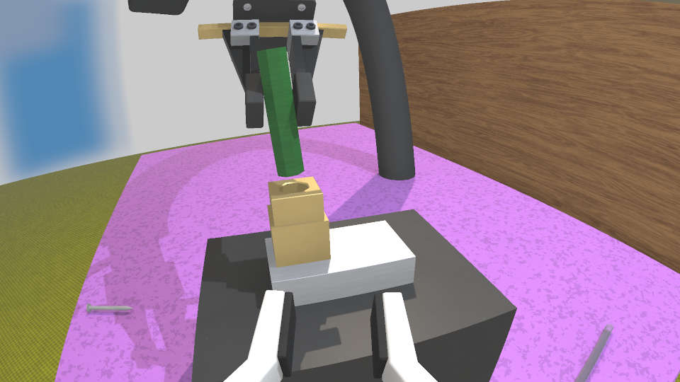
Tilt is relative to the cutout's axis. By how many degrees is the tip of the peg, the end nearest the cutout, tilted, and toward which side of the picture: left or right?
5° to the right
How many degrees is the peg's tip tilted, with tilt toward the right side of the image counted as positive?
5°
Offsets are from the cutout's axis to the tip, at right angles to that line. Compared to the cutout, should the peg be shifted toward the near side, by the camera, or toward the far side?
Toward the far side, 4 mm.
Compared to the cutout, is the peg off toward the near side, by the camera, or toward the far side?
Toward the near side, 4 mm.
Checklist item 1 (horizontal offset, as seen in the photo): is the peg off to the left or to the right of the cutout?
Left
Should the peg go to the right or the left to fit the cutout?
It should go to the right.
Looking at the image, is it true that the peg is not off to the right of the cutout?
Yes
